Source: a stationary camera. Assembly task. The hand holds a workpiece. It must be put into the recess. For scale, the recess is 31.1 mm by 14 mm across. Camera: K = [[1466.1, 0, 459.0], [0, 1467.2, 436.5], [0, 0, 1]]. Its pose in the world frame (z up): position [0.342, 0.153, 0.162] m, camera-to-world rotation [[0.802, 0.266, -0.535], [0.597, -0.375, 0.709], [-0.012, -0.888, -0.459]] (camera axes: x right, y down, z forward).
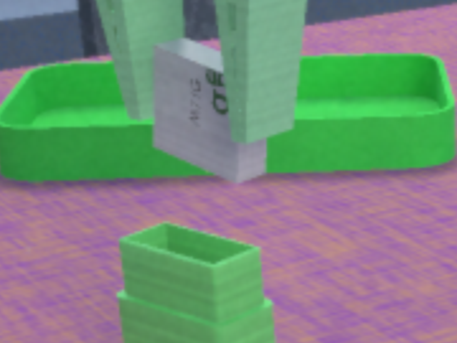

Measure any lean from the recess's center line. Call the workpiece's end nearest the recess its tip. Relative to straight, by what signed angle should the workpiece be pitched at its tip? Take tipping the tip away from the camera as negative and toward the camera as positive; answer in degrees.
+7°
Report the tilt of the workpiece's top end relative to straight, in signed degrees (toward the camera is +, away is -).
+7°
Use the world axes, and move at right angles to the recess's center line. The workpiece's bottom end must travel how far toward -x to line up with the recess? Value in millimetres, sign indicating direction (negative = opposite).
15.5
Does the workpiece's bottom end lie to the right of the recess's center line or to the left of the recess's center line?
Right
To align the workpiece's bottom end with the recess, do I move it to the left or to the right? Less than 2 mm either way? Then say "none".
Left
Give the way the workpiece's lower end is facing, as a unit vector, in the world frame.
[-0.16, 0.00, -0.99]
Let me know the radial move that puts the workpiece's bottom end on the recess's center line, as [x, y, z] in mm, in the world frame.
[-15.5, 5.2, 0.0]
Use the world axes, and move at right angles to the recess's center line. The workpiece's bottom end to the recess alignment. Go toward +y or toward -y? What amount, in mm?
+y, 5.2 mm
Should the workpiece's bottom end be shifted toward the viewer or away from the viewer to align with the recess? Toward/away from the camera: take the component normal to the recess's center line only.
Away
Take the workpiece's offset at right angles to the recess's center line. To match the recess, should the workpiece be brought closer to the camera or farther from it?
Farther
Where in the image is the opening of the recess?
(188, 243)
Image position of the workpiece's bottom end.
(208, 160)
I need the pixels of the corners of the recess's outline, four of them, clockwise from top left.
(123, 238), (165, 223), (254, 247), (213, 264)
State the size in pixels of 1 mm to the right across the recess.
4.2
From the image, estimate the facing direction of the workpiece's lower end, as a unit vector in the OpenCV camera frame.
[-0.11, 0.83, 0.54]
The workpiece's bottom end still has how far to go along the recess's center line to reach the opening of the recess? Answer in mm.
24.7 mm
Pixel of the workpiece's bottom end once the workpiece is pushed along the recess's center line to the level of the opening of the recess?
(218, 262)
